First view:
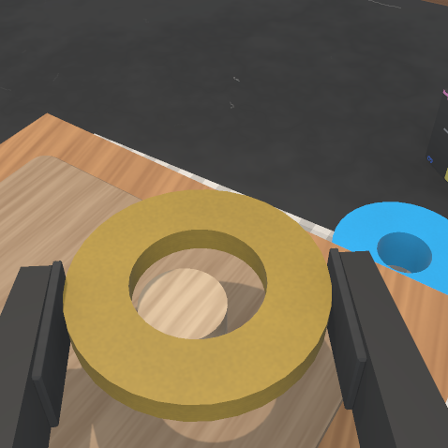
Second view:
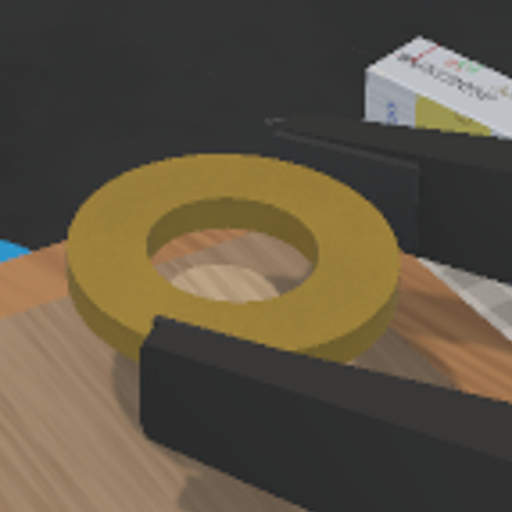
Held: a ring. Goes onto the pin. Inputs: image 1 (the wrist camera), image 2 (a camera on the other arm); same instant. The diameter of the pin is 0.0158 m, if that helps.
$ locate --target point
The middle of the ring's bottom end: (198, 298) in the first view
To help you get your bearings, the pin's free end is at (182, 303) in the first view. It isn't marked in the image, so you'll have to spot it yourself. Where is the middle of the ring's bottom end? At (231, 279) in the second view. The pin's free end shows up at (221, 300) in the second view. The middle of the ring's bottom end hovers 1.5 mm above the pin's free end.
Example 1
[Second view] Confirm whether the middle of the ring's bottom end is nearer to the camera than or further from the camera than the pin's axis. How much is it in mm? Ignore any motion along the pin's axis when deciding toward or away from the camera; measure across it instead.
Further, 2.6 mm

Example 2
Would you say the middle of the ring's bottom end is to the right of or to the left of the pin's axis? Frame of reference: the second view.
Right

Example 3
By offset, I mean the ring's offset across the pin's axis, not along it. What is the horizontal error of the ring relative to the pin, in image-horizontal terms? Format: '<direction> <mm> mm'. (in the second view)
right 1.2 mm
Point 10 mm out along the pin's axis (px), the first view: (180, 266)
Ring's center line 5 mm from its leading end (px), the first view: (198, 280)
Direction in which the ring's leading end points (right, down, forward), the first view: [-0.01, 0.76, 0.65]
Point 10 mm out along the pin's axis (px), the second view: (223, 238)
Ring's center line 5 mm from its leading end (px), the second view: (232, 248)
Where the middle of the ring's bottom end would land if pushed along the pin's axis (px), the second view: (231, 288)
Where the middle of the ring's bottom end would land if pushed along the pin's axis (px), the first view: (199, 303)

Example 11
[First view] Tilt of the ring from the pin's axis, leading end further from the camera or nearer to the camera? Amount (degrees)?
0°

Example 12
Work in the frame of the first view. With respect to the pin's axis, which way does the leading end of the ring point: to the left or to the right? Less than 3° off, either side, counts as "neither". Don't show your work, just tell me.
neither

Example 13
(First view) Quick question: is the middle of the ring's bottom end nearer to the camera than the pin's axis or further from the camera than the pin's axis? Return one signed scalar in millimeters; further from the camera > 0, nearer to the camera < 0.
-0.4

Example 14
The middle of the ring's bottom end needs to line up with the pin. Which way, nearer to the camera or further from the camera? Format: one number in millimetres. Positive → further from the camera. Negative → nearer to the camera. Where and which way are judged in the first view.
0.4
